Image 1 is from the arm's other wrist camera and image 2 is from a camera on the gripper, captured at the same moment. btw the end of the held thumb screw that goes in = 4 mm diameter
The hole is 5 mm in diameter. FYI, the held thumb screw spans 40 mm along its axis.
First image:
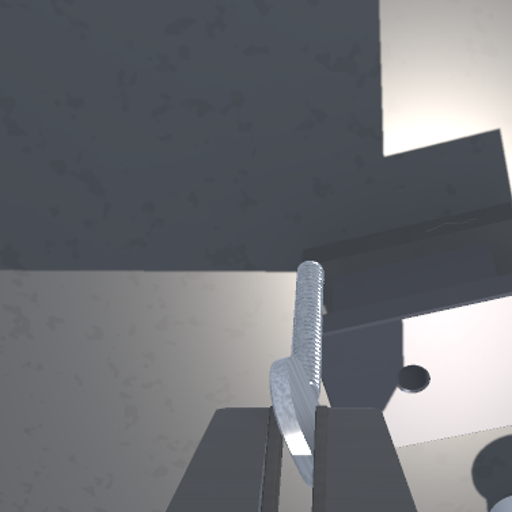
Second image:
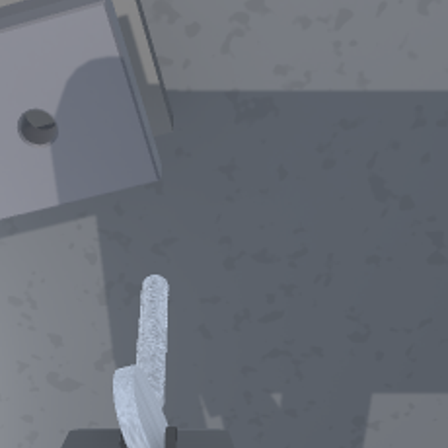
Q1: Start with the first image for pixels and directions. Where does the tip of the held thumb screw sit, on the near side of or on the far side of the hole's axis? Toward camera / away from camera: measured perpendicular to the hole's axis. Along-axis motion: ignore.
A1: Near side
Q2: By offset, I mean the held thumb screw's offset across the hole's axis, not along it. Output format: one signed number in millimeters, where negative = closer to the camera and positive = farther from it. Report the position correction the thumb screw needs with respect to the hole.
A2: 22.9
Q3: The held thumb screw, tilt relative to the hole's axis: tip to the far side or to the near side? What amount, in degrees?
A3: 0.6 degrees to the near side
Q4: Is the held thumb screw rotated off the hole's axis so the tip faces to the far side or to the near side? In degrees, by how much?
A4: 0.6 degrees to the near side
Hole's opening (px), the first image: x=412, y=379
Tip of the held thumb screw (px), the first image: x=310, y=271
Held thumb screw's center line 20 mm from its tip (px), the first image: x=306, y=352
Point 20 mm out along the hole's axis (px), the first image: x=418, y=461
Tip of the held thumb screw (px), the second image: x=155, y=285
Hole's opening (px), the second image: x=37, y=128
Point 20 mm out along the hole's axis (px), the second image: x=18, y=193
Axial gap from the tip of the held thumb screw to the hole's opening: 4.4 mm
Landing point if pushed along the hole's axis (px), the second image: x=156, y=270
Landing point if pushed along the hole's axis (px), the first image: x=311, y=256
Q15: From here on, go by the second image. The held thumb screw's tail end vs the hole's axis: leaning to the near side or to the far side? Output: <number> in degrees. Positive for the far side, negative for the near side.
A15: -0.5
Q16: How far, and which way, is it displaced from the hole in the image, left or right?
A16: 19.8 mm right
